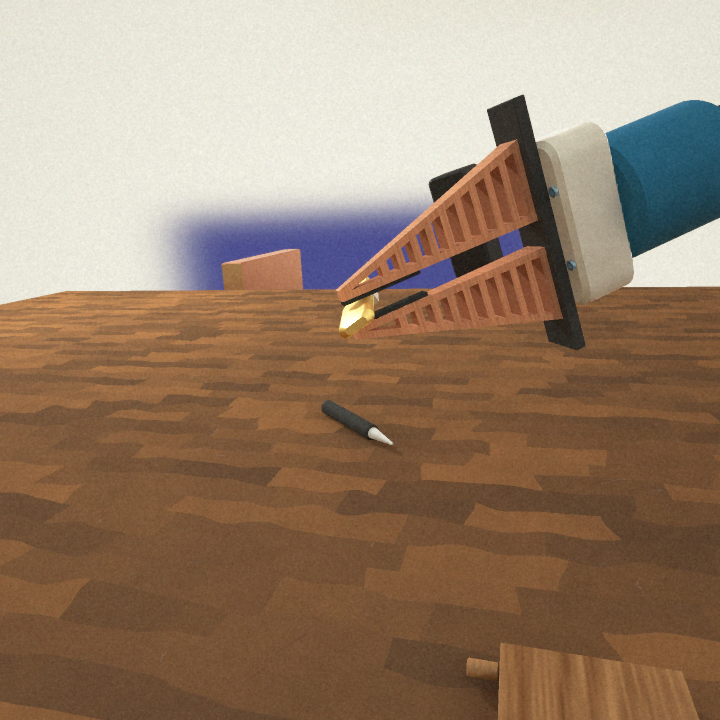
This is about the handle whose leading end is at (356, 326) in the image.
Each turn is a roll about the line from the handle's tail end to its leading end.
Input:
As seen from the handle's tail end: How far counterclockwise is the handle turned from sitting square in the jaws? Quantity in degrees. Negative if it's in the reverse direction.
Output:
-17
